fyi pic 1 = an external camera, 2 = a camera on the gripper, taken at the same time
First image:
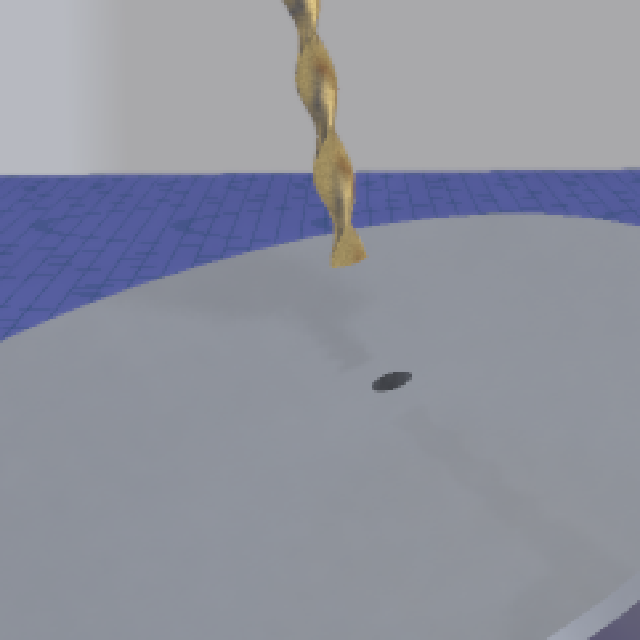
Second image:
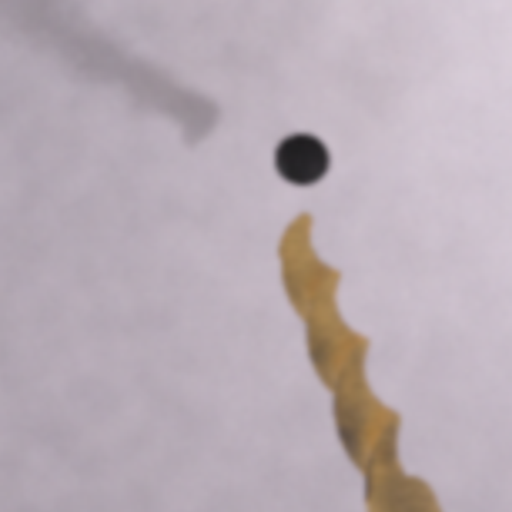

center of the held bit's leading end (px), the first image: (348, 261)
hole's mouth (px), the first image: (391, 381)
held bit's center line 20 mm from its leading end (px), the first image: (313, 64)
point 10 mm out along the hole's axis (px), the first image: (361, 288)
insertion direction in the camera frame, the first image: [0.30, 0.91, 0.30]
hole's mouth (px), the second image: (302, 159)
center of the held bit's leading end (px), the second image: (295, 236)
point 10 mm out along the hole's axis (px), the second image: (305, 222)
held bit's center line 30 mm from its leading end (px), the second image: (382, 456)
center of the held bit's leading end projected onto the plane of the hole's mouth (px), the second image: (291, 156)
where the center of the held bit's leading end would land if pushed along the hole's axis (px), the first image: (387, 379)
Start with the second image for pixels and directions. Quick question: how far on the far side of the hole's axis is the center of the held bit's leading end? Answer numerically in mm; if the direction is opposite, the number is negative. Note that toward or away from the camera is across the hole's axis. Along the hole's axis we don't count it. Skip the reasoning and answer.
-0.3
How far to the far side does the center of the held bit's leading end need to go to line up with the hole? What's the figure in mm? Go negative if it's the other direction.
0.3
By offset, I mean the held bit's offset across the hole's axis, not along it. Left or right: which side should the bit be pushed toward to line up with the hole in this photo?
right
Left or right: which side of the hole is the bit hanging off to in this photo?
left
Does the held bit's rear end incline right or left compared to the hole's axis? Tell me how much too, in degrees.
right, 8 deg
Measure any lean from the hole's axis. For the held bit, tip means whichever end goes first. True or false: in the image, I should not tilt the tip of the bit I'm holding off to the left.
True
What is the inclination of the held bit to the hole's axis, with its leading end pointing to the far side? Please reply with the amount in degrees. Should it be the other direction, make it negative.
2
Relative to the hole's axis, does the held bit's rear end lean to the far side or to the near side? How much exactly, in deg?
near side, 2 deg
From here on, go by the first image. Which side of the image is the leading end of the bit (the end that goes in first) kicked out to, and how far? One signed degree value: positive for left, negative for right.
7°
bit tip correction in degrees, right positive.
7
